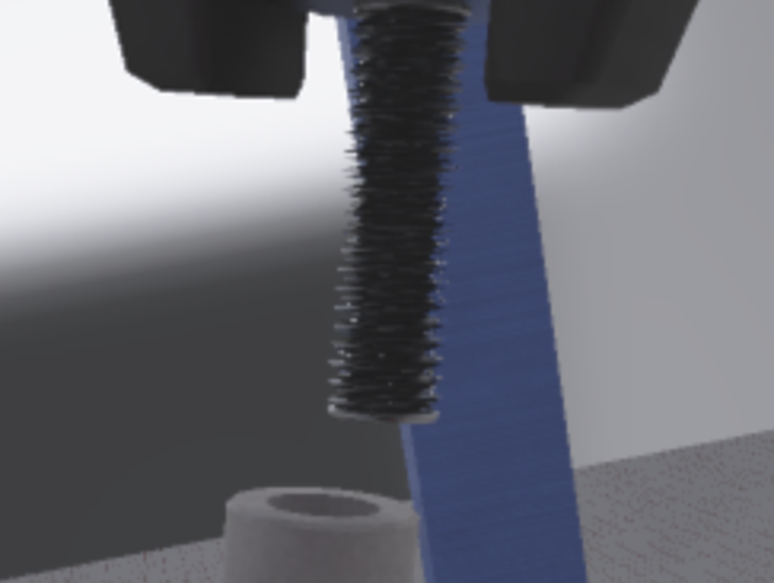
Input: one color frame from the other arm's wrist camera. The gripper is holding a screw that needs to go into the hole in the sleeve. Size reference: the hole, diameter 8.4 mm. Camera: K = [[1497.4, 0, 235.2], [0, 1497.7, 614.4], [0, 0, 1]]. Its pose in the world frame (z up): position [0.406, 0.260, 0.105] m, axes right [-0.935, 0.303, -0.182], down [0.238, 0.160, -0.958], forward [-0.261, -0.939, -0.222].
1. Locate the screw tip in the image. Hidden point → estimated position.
[383, 417]
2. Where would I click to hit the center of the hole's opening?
[323, 504]
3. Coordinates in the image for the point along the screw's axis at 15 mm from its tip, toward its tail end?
[399, 195]
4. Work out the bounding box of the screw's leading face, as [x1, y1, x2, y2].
[328, 410, 437, 424]
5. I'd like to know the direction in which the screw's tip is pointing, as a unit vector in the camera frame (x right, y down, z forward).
[-0.05, 0.97, 0.25]
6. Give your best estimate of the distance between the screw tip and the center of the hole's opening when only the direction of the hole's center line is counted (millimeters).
7 mm
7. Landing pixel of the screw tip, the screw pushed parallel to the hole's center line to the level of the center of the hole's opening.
[374, 513]
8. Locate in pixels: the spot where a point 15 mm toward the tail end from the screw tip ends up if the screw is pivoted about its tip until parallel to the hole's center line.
[402, 195]
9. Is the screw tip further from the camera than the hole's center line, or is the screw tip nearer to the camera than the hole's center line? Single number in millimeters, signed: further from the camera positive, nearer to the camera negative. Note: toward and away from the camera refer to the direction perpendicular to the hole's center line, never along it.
-2
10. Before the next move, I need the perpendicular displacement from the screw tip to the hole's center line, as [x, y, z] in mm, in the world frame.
[2.6, -3.1, 0.9]
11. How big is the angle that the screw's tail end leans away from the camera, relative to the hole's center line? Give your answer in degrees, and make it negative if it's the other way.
1
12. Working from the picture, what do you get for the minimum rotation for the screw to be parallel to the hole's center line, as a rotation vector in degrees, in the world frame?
[-1, 0, 0]
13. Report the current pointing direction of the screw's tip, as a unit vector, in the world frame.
[0.21, -0.10, -0.97]
